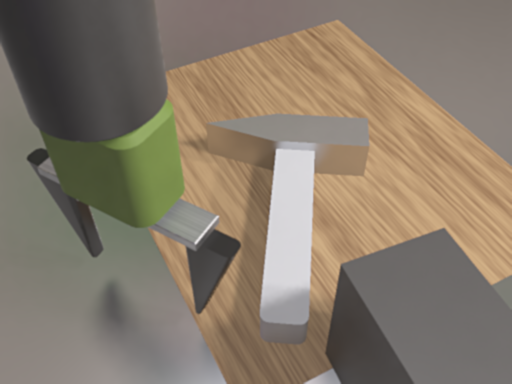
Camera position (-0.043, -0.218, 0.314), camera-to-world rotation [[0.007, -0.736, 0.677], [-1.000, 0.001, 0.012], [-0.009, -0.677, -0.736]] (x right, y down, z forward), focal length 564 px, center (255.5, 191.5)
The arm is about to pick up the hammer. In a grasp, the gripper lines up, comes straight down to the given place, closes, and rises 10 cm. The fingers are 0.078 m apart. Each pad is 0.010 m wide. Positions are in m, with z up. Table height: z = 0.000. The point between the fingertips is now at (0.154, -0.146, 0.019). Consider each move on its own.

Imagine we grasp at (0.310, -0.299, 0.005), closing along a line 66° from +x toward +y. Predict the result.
The fingers miss it, and close on air.

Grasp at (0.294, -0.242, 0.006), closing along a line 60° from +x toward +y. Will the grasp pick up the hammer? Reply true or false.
false

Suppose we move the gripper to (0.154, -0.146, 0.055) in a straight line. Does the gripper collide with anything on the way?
No.

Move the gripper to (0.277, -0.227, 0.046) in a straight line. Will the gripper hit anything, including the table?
No.
